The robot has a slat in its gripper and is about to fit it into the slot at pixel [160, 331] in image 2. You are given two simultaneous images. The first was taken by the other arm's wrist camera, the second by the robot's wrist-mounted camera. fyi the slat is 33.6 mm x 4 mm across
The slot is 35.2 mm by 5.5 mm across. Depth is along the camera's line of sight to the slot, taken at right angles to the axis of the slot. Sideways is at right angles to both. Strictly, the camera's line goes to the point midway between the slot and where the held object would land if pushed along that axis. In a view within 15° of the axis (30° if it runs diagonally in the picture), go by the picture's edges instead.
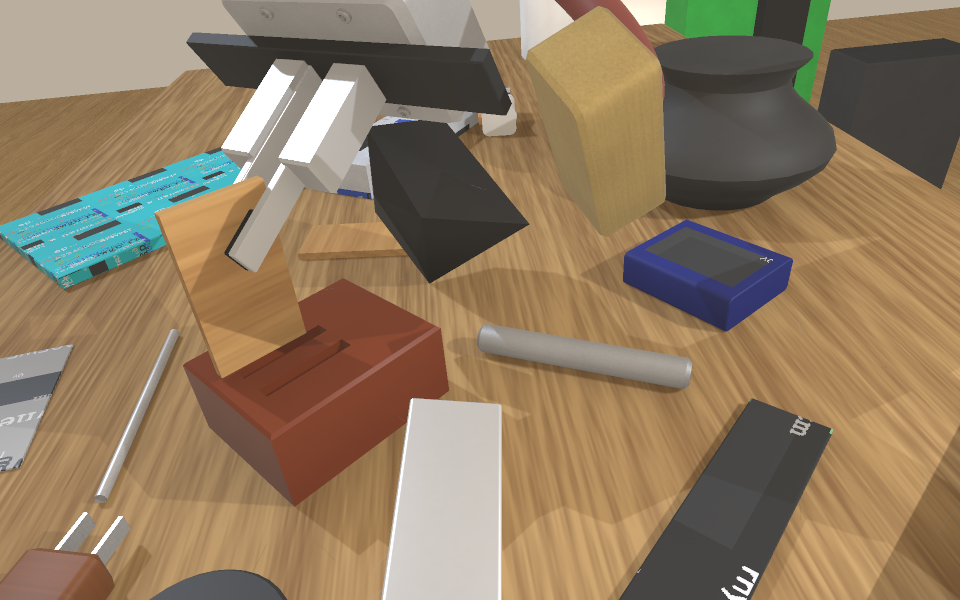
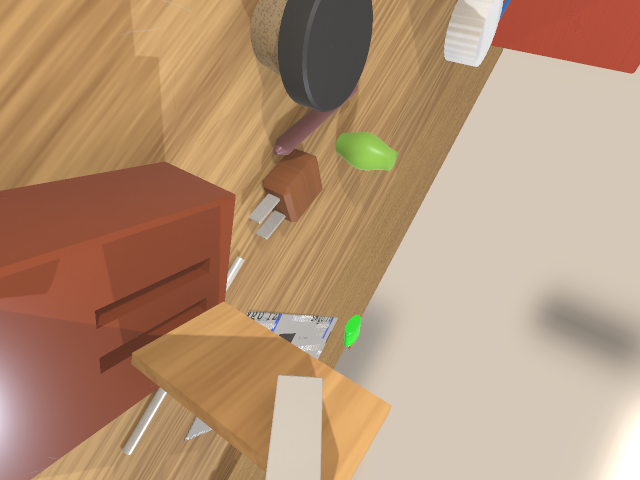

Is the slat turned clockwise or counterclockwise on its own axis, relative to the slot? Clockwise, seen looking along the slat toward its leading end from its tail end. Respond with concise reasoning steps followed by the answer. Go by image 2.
Across its leading end, its midline runs from [131, 358] to [222, 306]
Matched to the slot, that would run from [131, 360] to [222, 304]
So it's rolled about 3° clockwise
So: Clockwise

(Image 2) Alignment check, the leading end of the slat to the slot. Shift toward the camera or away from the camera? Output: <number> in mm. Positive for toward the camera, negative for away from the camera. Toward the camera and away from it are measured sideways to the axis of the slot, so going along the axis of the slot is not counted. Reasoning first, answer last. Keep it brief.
Image 2: leading end at [182, 329], slot at [160, 331]
Image 1: leading end at [263, 352], slot at [283, 350]
Let g be the gap along the axis, d the offset away from image 2's camera, and s the offset downward in image 2
s ≈ -3.9 mm
In image 2 it looks 4.7 mm out along the axis: 0.82 g + 0.58 d + 0.01 s = 4.7
In image 1 it looks -6.7 mm across the axis (right is positive): -0.86 d + 0.52 s = -6.7
Solving: g = 1.9 mm, d = 5.4 mm
So: +5.4

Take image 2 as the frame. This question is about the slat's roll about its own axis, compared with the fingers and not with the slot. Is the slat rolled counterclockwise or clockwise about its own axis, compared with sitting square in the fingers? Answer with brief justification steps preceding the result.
Across its leading end, its midline runs from [131, 358] to [222, 306]
Square in the fingers, that would run from [133, 369] to [222, 295]
So it's rolled about 16° clockwise
So: Clockwise
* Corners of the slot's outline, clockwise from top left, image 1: [235, 372], [318, 325], [327, 330], [244, 378]
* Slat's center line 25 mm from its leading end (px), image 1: [243, 294]
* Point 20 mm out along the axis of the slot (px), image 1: [269, 305]
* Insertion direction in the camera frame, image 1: [0.07, 0.83, 0.56]
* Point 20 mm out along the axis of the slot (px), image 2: [211, 367]
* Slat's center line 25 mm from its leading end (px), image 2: [246, 373]
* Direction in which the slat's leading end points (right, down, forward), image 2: [-0.83, -0.39, 0.39]
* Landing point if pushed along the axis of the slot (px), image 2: [178, 326]
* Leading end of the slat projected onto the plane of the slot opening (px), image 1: [264, 357]
